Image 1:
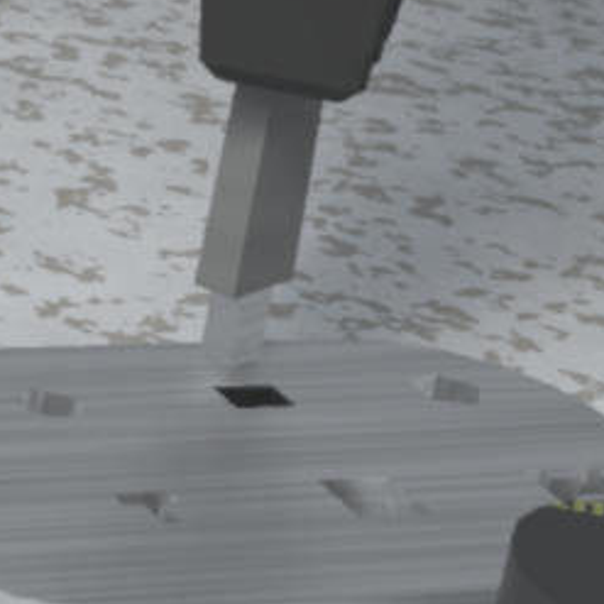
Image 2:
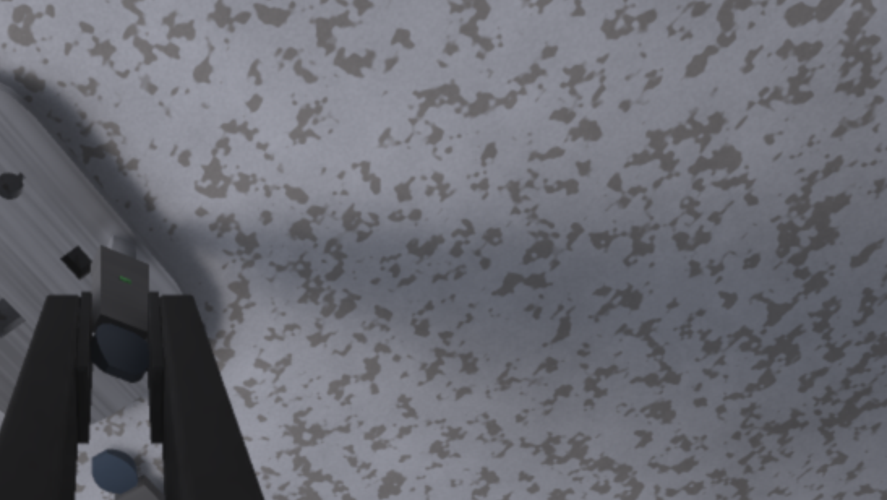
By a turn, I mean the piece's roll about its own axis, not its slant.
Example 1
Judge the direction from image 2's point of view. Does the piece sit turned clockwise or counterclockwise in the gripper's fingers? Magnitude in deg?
24 degrees clockwise
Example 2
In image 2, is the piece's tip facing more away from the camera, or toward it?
Away
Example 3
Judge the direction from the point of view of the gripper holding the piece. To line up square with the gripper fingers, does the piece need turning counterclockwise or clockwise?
Counterclockwise
